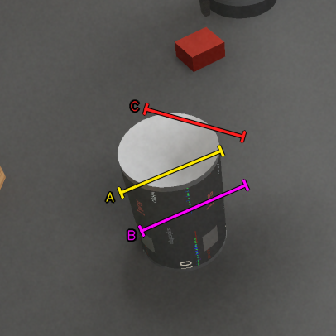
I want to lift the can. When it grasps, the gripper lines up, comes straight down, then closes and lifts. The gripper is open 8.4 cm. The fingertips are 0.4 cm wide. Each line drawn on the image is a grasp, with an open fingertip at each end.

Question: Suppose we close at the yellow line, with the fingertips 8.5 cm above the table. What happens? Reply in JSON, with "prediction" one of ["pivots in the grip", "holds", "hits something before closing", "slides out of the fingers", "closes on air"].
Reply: {"prediction": "holds"}
